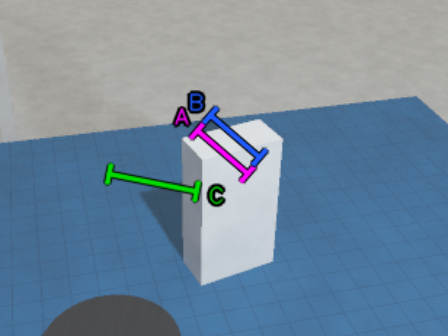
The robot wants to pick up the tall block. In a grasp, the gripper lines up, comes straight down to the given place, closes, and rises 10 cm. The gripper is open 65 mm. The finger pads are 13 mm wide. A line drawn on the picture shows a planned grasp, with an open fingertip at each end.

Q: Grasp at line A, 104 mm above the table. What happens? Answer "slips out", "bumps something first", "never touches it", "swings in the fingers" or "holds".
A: holds
